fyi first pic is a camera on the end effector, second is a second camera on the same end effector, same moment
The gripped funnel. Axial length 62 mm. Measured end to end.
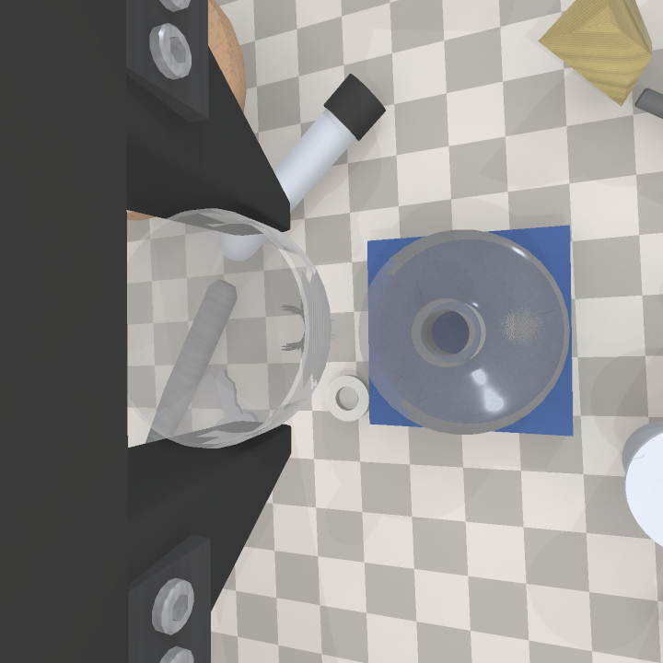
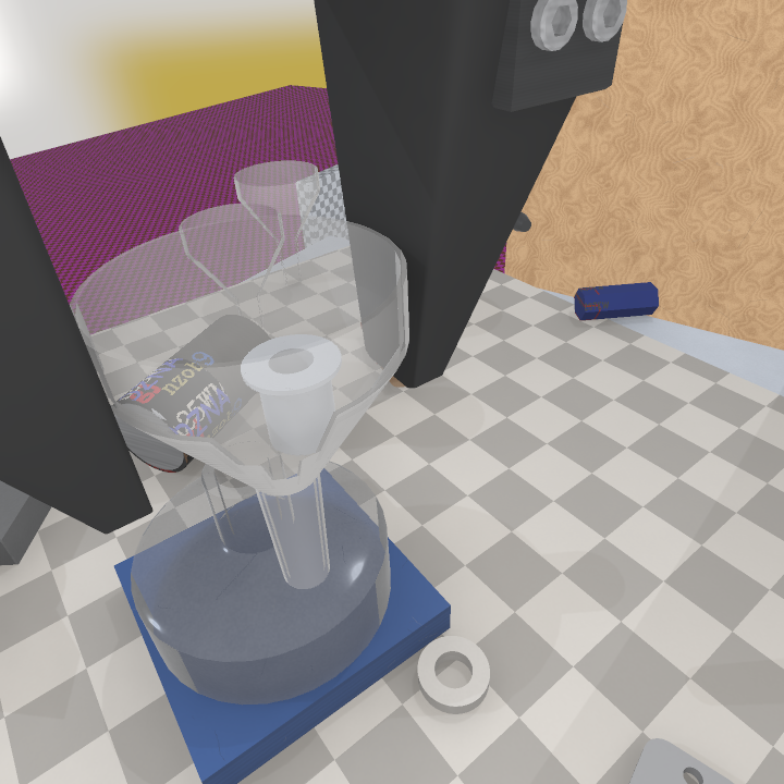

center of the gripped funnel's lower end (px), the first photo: [326, 327]
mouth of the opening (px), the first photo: [444, 333]
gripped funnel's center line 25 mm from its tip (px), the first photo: [289, 327]
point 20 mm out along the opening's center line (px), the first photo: [432, 334]
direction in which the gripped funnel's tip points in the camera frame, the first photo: [0.36, 0.00, 0.93]
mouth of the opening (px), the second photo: [241, 467]
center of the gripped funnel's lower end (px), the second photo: [306, 569]
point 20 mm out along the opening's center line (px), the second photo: [223, 399]
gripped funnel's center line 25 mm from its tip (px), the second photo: [286, 476]
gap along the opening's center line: 0.1 mm
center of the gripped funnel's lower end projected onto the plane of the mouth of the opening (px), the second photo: [306, 569]
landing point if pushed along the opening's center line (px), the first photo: [326, 327]

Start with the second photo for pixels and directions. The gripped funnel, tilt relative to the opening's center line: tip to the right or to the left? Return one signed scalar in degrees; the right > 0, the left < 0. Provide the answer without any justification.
0

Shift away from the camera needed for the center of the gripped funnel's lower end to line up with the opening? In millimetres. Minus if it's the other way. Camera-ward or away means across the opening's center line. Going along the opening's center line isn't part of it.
33.1

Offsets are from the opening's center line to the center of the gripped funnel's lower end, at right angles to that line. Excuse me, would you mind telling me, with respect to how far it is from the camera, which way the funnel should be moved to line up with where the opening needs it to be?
Farther from the camera
